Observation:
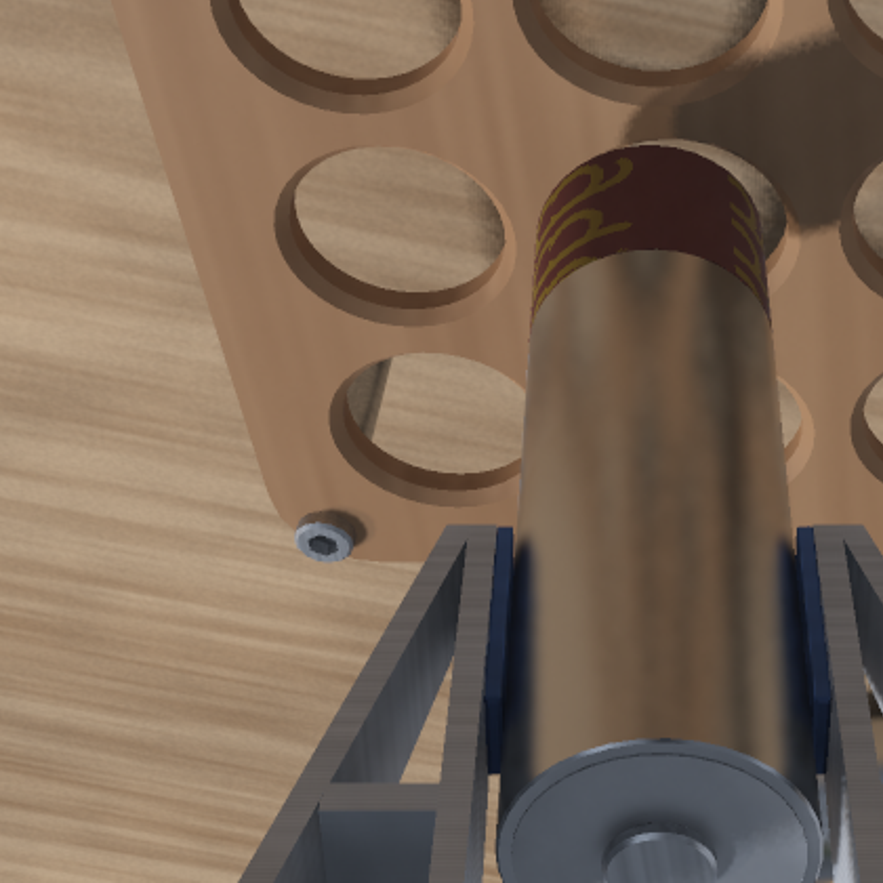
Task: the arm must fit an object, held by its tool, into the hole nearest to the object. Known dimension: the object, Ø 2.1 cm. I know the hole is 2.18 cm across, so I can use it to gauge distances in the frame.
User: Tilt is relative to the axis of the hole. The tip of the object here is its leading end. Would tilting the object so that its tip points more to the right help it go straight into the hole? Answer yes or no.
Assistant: yes

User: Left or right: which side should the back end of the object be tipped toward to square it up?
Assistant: Left

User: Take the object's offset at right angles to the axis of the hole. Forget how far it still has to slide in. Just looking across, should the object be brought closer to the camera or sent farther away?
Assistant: farther away

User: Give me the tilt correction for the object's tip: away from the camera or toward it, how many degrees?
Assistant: Toward the camera, 8°

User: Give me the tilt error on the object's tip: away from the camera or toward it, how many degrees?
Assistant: Away from the camera, 8°

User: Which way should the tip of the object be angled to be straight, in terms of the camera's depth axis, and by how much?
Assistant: Toward the camera, 8°

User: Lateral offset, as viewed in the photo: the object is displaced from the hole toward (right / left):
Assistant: Left

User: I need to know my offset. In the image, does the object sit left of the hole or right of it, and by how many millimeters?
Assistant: Left of it, 2.4 mm

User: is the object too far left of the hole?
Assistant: yes
